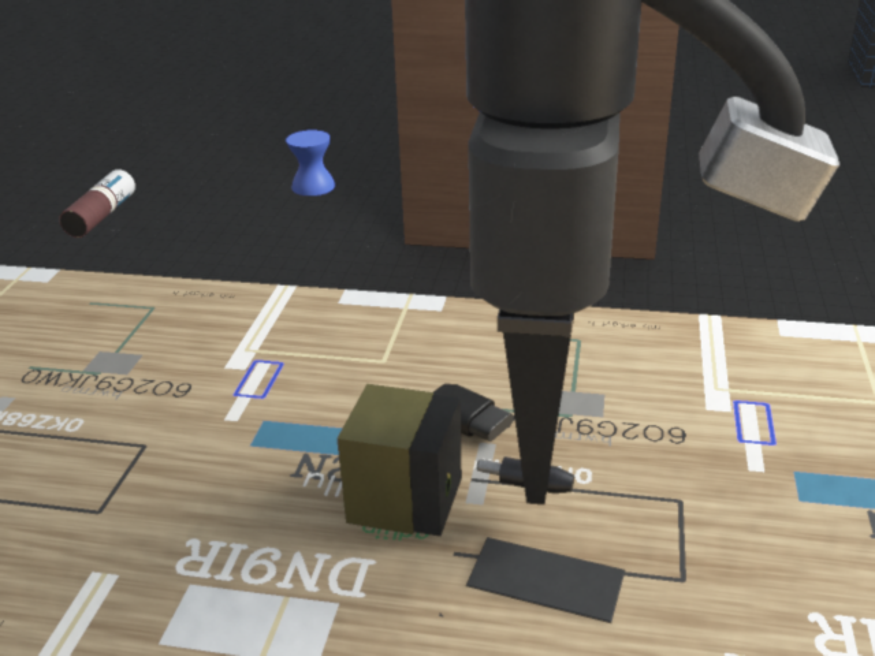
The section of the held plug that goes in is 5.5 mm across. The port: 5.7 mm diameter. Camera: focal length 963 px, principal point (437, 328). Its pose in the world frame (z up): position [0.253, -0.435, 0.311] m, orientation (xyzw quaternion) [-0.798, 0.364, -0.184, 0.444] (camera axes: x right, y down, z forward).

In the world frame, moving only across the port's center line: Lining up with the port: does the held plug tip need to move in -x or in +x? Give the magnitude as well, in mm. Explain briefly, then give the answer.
Move down in the image ≈ 10.5 mm, along [-0.60, -0.31, -0.74]
Move away from the camera ≈ 3.8 mm, along [0.66, 0.34, -0.67]
x: 10.5 × -0.6 + 3.8 × 0.66 = -3.8 mm
Answer: 3.8 mm -x

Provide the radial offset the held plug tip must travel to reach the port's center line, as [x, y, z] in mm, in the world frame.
[-3.7, -1.9, -10.4]

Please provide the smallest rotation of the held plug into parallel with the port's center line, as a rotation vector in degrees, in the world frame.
[0, 0, 4]

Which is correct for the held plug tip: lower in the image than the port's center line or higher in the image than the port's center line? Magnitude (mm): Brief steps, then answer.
Tip at (477, 464), port at (448, 485)
Gap along the axis ≈ 12.1 mm
Pushed straight in, it lands at (450, 460)
Its miss has a component of 24.7 px up in the image
Scale that way ≈ 2.35 px/mm
Offset = 24.7 / 2.35 = 10.5 mm
Answer: 10.5 mm higher

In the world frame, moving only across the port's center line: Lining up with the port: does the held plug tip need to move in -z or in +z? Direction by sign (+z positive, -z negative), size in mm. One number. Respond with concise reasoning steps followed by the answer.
Move down in the image ≈ 10.5 mm, along [-0.60, -0.31, -0.74]
Move away from the camera ≈ 3.8 mm, along [0.66, 0.34, -0.67]
z: 10.5 × -0.74 + 3.8 × -0.67 = -10.3 mm
Answer: -10.3

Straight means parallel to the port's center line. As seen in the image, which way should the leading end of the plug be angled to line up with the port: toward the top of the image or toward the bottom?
bottom

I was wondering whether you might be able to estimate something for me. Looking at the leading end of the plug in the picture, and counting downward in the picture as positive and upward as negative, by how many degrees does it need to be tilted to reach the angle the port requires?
+3°
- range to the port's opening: 42.1 cm
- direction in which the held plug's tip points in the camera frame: [-0.95, -0.15, 0.28]
